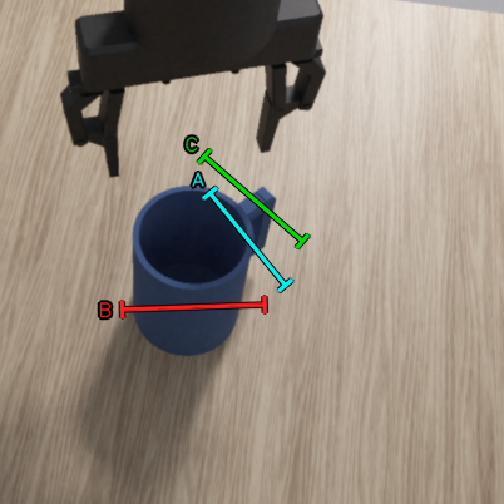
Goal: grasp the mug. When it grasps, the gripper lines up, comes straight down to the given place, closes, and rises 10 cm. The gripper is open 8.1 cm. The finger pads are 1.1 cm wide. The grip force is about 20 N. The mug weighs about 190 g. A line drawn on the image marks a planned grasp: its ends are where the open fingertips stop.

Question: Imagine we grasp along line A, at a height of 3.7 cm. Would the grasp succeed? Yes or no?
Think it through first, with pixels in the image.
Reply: Open fingertips: (210, 193) and (285, 285)
Way in: clear.
The fingers overlap it by 4.2 cm from their tips.
Width at the pads: 1.3 cm
Once gripped, the pads press on it head-on.
Weight: about 190 g
Center of mass: (196, 272), 4.5 cm horizontally from the middle of where it's gripped
The pads can hold that.
Answer: Yes
